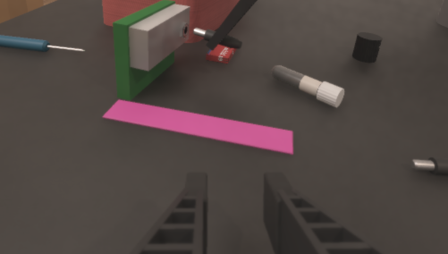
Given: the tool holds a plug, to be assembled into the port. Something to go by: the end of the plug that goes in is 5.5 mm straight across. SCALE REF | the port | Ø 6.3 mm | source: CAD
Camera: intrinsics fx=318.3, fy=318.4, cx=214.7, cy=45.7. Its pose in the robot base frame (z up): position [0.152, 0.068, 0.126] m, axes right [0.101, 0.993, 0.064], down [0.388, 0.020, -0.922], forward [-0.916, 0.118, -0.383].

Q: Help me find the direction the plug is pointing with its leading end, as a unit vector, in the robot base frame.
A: [-0.52, -0.85, 0.08]
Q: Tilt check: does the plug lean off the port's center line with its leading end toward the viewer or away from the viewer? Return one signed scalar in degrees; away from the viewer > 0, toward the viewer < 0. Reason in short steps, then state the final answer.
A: If it were straight, the plug would be seen about 69° from end-on
It's seen about 66° from end-on
Its back end leans 69 - 66 = 3° toward the viewer, so its leading end points away from the viewer
So: 3
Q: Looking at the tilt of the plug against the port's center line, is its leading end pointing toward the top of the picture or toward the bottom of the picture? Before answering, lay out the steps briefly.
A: Leading end at (194, 30)
30 mm back along its center line: (228, 41)
If it were straight, that would be at (230, 37)
The difference has a component of 4.2 px toward the bottom of the picture
At about 1.3 px/mm, that's 4.2 / 1.3 = 3.2 mm
Its back end leans asin(3.2 / 30) = 6° that way, so its leading end points toward the top of the picture
So: Up
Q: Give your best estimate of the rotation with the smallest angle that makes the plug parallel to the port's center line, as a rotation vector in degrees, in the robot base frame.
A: [4, -2, 6]
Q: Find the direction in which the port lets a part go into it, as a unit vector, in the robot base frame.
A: [-0.42, -0.91, 0.00]
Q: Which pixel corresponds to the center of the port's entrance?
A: (185, 30)
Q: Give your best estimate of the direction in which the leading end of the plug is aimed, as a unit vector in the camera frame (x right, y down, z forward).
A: [-0.89, -0.29, 0.34]
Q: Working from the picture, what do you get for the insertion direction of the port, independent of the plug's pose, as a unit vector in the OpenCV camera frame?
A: [-0.94, -0.18, 0.28]
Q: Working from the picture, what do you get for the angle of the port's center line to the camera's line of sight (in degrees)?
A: 68°
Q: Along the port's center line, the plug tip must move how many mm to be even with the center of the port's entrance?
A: 7.5 mm
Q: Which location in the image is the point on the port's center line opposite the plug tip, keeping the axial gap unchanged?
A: (194, 31)
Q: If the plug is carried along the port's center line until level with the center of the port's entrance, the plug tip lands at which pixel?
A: (185, 29)
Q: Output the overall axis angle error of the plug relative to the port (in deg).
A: 7°
